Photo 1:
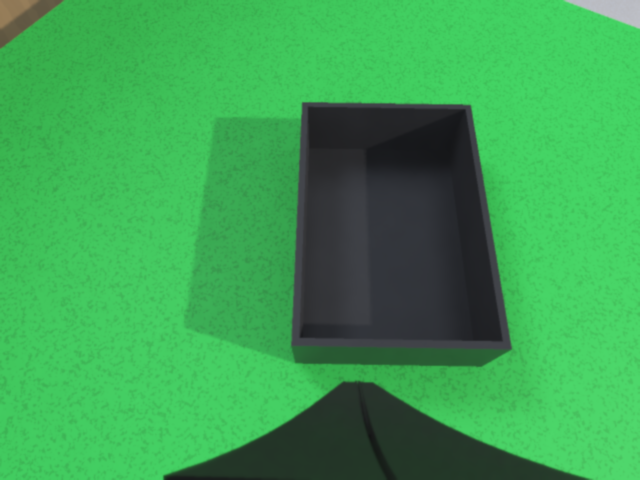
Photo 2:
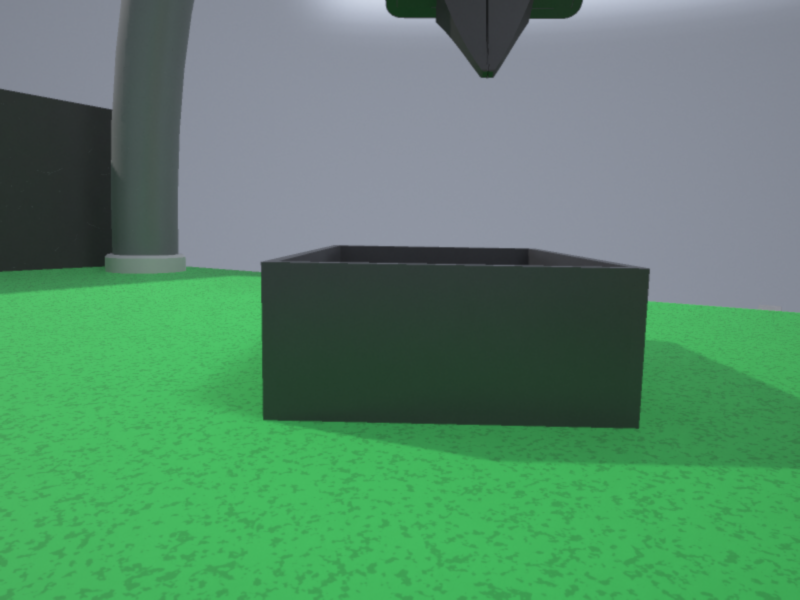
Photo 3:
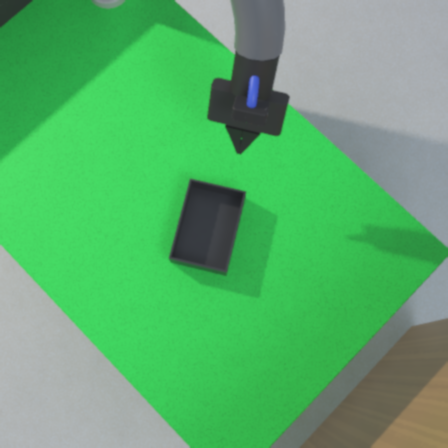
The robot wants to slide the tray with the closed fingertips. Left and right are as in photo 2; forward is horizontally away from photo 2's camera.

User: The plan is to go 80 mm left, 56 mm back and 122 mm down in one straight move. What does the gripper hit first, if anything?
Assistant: The tray
